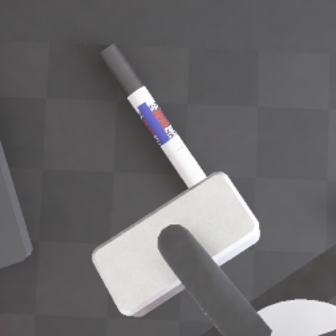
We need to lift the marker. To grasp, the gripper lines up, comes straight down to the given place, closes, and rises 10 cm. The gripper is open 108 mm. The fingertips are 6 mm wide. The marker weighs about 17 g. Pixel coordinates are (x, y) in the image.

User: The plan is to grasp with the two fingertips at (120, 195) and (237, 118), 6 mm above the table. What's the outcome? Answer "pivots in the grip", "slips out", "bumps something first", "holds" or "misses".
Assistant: holds
